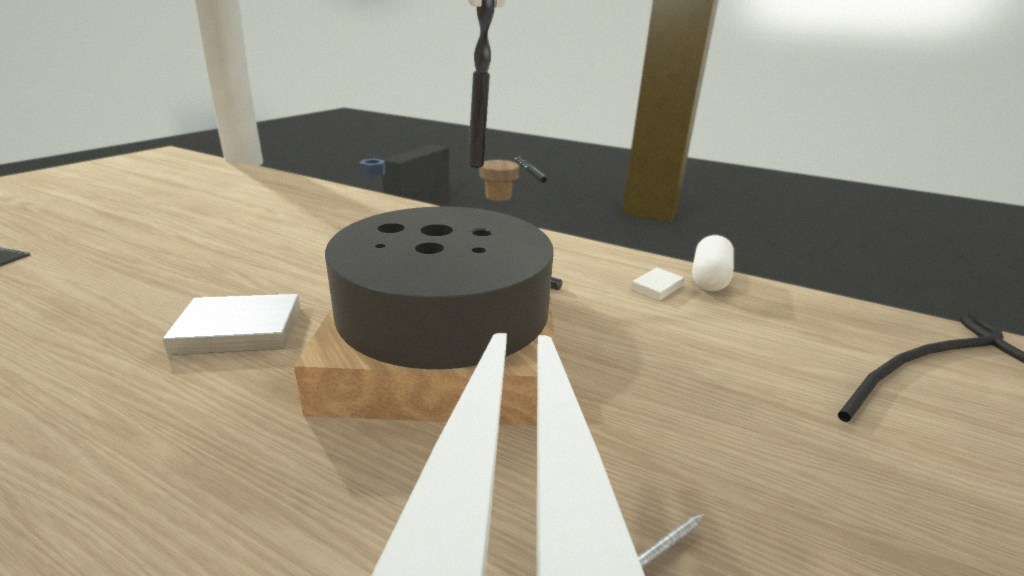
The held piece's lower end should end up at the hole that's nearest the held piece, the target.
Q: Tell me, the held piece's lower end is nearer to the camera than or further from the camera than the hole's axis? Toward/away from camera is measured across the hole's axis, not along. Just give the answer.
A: Further
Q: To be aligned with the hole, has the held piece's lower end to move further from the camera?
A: No
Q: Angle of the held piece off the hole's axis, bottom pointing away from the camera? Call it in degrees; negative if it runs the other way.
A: -1
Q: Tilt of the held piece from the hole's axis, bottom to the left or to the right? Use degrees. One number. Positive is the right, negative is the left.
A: -3
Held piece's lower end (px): [475, 166]
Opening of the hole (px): [482, 232]
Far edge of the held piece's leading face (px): [475, 164]
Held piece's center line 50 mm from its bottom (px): [482, 58]
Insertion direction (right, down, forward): [-0.04, 0.88, 0.47]
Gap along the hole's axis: 34.1 mm
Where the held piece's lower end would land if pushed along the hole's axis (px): [475, 229]
